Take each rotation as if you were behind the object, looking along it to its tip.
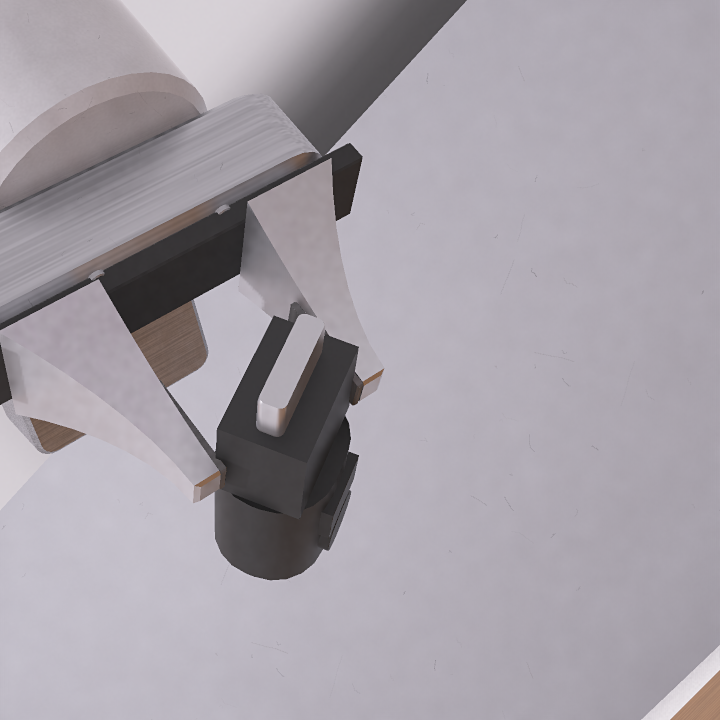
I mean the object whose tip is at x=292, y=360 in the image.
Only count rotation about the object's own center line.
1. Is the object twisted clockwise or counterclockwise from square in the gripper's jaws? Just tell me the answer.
Clockwise

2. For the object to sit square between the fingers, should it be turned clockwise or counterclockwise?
Counterclockwise
